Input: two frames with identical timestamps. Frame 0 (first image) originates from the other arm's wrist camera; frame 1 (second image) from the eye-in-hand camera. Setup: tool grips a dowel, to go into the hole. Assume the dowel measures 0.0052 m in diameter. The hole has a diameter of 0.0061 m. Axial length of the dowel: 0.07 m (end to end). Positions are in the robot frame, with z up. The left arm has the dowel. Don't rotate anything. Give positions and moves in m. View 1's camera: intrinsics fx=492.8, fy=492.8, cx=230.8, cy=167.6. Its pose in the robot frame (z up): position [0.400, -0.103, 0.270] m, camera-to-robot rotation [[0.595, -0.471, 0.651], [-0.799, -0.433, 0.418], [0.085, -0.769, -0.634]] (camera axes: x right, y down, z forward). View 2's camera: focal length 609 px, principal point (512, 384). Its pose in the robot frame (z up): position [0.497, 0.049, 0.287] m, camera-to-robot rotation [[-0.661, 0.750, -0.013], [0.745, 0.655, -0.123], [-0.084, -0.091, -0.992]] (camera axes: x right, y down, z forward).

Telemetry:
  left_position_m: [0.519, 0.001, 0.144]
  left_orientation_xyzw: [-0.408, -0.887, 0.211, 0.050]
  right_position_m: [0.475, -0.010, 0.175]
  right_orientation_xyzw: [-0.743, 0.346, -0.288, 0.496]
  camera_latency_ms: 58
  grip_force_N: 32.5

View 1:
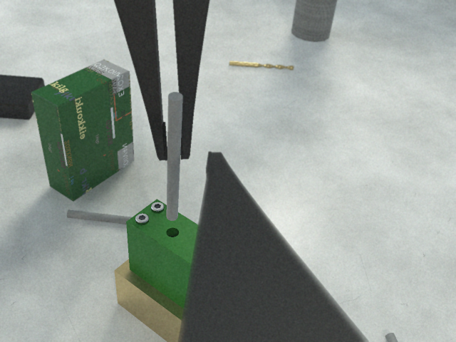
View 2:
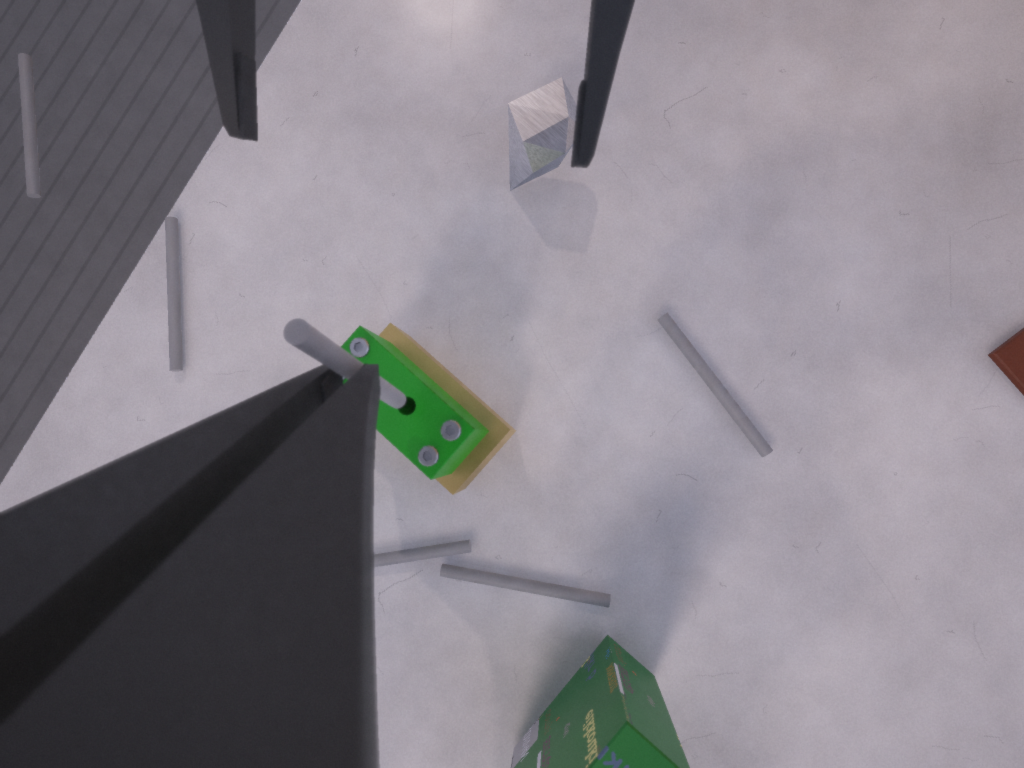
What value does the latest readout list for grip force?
32.5 N
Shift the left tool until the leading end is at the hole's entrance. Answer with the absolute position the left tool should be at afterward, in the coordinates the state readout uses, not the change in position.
[0.520, 0.002, 0.132]
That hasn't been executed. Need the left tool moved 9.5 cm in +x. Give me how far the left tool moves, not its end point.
[0.095, 0.000, 0.000]
